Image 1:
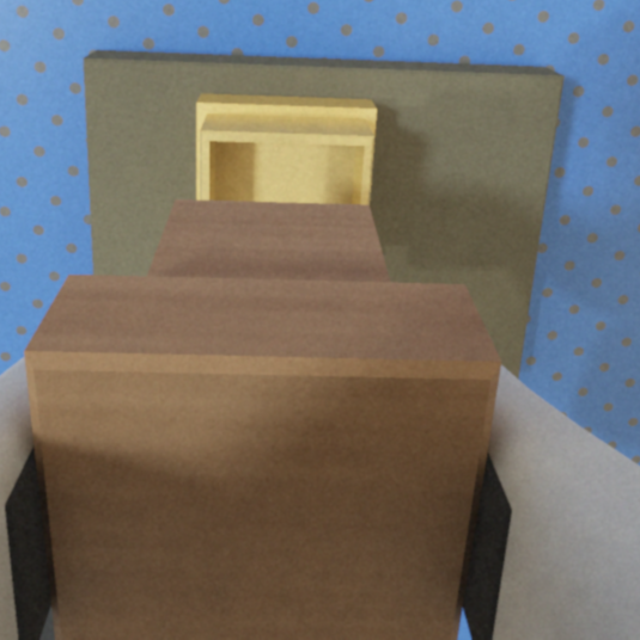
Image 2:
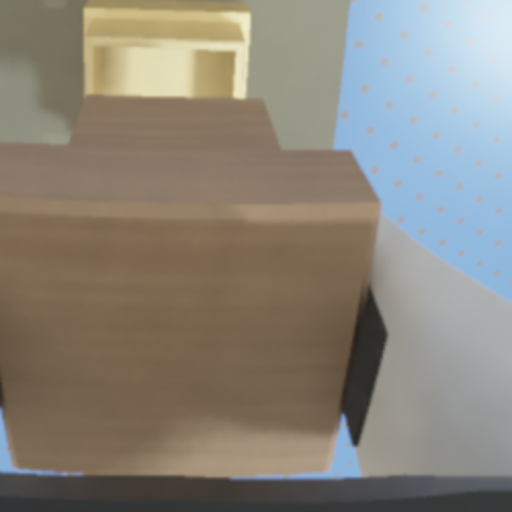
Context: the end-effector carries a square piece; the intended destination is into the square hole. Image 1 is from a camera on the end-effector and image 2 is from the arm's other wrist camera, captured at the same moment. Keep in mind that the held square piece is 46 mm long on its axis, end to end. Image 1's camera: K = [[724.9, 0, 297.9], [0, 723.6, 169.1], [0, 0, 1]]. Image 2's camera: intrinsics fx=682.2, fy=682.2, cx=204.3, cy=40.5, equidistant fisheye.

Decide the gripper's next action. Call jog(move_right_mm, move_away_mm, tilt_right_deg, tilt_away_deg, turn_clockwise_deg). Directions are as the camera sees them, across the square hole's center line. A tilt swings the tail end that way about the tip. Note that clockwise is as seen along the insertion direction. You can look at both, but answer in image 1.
jog(2.4, -0.8, 1, -3, 0)
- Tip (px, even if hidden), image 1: (270, 285)
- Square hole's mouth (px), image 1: (284, 215)
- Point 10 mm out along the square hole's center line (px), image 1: (285, 237)
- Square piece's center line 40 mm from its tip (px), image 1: (262, 494)
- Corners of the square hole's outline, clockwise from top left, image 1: (209, 140), (364, 145), (354, 285), (208, 282)
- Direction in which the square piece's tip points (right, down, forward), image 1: [-0.02, -0.34, 0.94]
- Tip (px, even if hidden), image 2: (173, 174)
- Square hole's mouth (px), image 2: (163, 114)
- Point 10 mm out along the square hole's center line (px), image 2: (161, 136)
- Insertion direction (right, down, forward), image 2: [-0.03, -0.30, 0.95]
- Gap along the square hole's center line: 26.1 mm
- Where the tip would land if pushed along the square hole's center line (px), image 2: (175, 110)
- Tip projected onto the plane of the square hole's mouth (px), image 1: (271, 220)
